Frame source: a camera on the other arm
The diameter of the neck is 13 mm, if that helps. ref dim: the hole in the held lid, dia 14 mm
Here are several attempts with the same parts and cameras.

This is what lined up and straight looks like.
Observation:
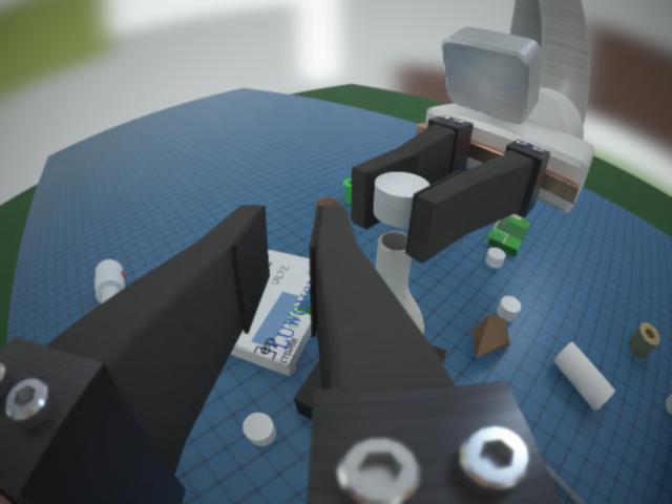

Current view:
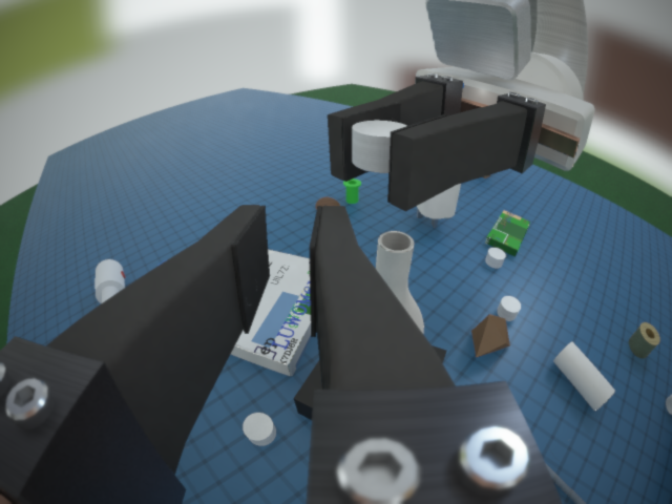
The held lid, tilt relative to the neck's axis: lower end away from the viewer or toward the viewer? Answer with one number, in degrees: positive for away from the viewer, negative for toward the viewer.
-1

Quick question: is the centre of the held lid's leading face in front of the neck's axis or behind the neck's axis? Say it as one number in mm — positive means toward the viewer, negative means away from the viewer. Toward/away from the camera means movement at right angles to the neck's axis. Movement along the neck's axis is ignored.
-1

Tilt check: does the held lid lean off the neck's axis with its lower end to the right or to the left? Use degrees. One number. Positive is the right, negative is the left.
1
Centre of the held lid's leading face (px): (380, 162)
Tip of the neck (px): (396, 241)
